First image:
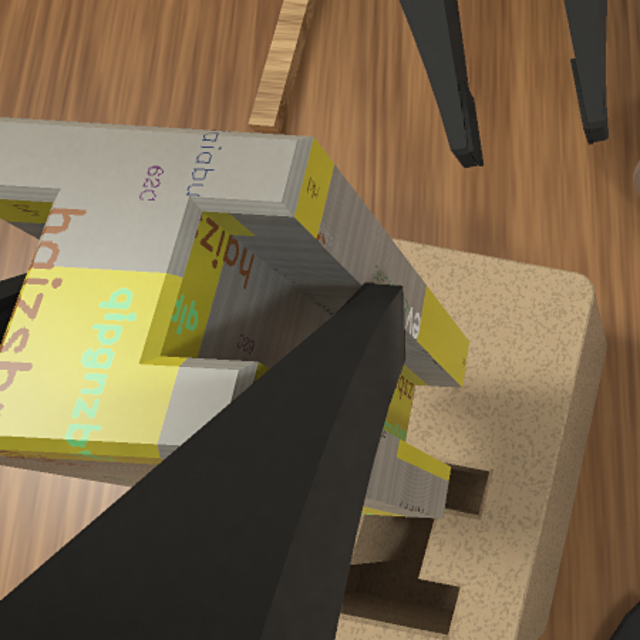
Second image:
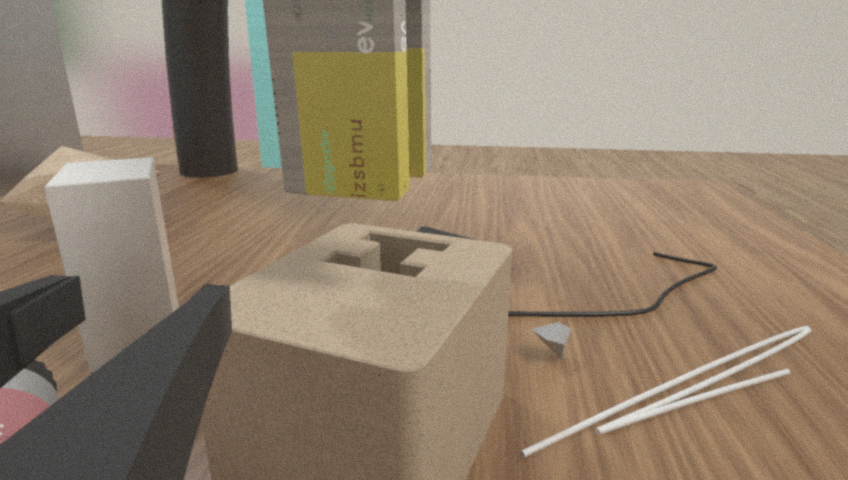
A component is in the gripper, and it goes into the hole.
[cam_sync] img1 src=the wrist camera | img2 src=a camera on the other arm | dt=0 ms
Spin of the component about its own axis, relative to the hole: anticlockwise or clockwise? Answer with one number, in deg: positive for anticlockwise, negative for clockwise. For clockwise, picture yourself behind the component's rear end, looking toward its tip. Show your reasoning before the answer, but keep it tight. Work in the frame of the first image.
Across its tip, its midline runs from (355, 507) to (386, 343)
Matched to the hole, that would run from (344, 506) to (396, 344)
So it's rolled about 7° anticlockwise
Answer: 7
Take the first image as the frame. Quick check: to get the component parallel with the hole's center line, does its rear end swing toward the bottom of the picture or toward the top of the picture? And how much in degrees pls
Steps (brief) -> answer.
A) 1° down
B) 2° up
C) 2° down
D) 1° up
Tip at (371, 422)
50 mm back along its center line: (277, 371)
If it were straight, that would be at (273, 384)
The difference has a component of 13.7 px toward the top of the picture
At about 6.61 px/mm, that's 13.7 / 6.61 = 2.1 mm
Its rear end leans asin(2.1 / 50) = 2° that way, so its tip points toward the bottom of the picture
Answer: C
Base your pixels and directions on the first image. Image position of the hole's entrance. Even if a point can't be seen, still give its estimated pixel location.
(393, 535)
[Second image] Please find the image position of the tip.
(363, 182)
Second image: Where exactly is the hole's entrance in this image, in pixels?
(389, 250)
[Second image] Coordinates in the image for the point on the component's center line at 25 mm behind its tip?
(358, 104)
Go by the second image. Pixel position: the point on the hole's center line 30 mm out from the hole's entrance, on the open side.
(387, 174)
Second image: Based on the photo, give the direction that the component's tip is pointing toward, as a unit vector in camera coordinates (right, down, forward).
[0.01, 0.93, 0.38]
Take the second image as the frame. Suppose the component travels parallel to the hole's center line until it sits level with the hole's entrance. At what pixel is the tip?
(366, 272)
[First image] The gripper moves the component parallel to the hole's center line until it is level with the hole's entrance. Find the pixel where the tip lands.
(411, 438)
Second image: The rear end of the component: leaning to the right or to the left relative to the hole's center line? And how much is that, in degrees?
Left, 1°
